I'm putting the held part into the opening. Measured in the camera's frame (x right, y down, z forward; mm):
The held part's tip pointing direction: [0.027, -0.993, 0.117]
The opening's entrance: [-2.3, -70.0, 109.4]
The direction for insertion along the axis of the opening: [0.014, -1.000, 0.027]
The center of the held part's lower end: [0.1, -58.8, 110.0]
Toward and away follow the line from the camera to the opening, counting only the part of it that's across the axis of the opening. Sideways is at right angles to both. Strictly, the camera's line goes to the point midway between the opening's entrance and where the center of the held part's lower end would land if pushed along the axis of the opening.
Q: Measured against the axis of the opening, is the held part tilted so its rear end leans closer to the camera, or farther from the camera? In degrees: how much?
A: Closer, 5 degrees
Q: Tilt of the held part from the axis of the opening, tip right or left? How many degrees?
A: Right, 1 degree
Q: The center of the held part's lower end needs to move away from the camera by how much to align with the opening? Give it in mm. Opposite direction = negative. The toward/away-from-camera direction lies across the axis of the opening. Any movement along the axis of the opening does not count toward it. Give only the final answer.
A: -0.9
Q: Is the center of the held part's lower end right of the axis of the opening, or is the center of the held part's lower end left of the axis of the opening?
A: Right
